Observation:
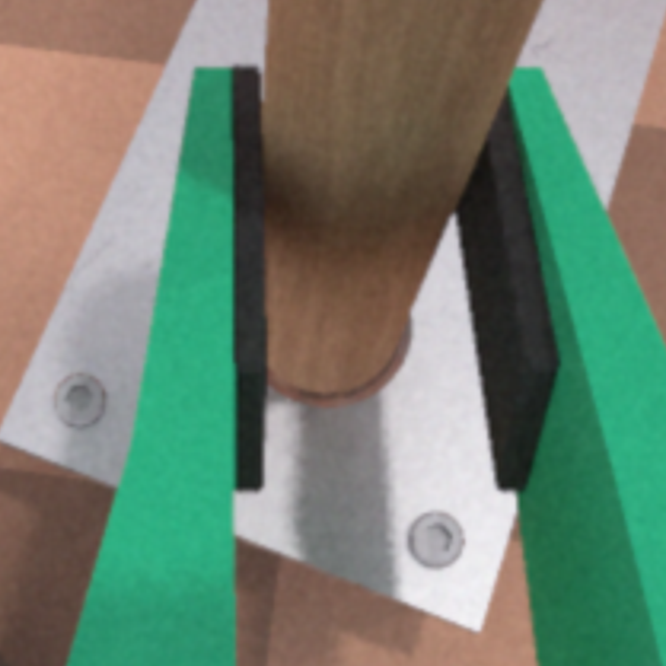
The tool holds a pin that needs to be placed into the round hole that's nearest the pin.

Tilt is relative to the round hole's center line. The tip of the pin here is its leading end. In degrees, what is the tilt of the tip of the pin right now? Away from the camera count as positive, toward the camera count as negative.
+2°

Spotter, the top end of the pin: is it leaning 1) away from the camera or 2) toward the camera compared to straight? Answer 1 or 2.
2
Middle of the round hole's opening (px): (325, 322)
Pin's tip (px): (325, 317)
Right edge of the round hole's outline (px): (401, 338)
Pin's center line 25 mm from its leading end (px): (347, 223)
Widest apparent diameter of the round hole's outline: 155 px
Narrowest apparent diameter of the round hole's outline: 147 px
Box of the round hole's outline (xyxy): [248, 249, 402, 397]
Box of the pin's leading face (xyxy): [249, 245, 400, 392]
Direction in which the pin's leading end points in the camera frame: [0.00, 0.39, 0.92]
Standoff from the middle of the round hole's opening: 1.5 mm
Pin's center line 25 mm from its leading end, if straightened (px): (347, 211)
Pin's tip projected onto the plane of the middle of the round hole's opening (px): (324, 323)
